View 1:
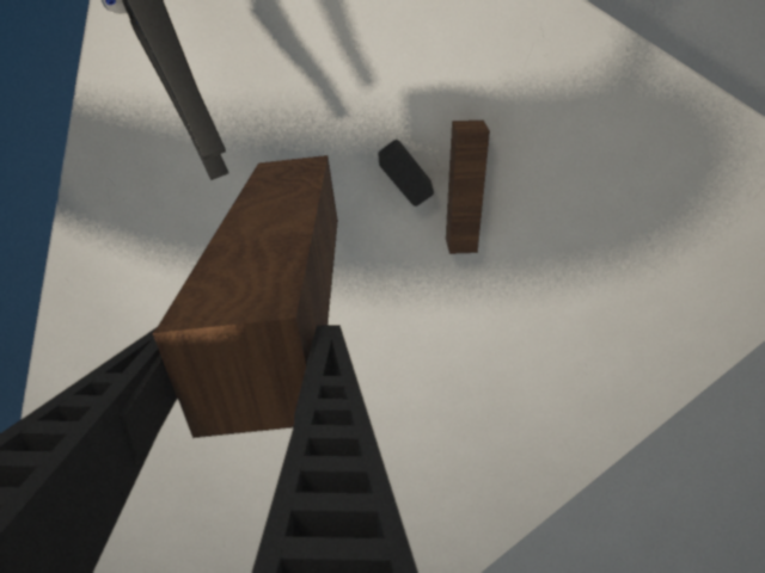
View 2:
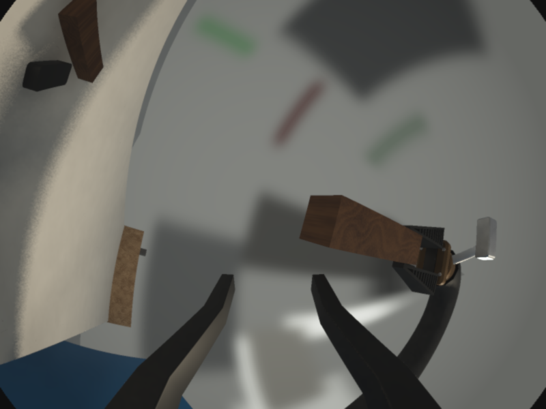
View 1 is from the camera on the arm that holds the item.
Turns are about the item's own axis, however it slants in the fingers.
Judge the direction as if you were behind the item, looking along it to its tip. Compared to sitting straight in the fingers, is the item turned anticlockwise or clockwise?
Anticlockwise
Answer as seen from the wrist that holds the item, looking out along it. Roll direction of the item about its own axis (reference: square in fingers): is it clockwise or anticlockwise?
Anticlockwise
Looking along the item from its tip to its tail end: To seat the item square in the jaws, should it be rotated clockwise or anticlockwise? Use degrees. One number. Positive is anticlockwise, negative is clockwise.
+6
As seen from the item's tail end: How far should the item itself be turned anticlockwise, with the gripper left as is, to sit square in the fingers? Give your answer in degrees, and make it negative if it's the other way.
-6
